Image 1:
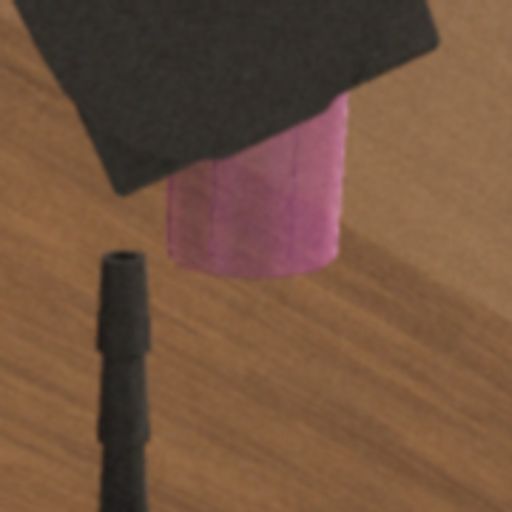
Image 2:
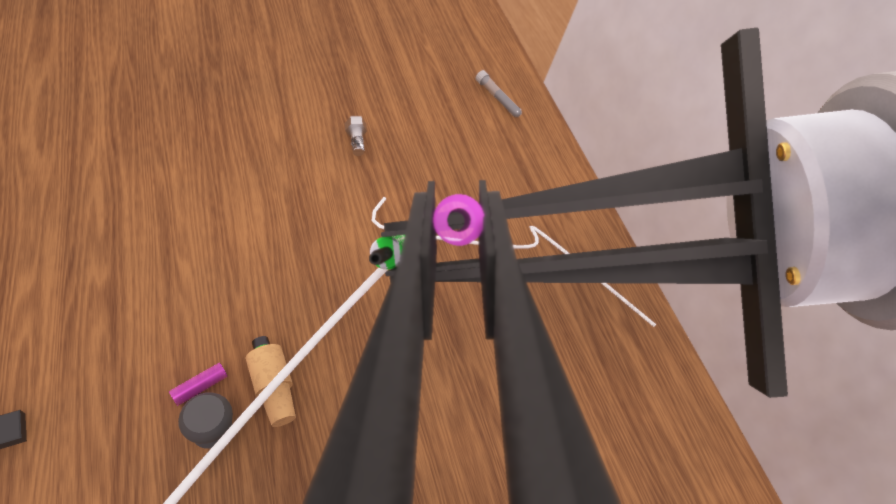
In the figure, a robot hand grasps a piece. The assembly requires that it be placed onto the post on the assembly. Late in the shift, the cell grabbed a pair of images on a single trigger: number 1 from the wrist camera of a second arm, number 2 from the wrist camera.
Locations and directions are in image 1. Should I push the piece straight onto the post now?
Not yet. Move the piece 8.2 mm left and 21.4 mm away from the camera. Then slide it straight on.
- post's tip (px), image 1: (123, 256)
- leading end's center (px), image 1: (250, 255)
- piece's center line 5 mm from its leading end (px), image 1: (254, 167)
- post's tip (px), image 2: (375, 258)
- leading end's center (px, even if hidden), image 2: (455, 221)
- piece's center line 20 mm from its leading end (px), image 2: (457, 220)
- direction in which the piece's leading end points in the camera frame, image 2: [-0.01, -0.04, 1.00]
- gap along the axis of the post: 6.2 mm
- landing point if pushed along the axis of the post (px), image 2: (454, 221)
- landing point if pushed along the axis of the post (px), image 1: (246, 358)
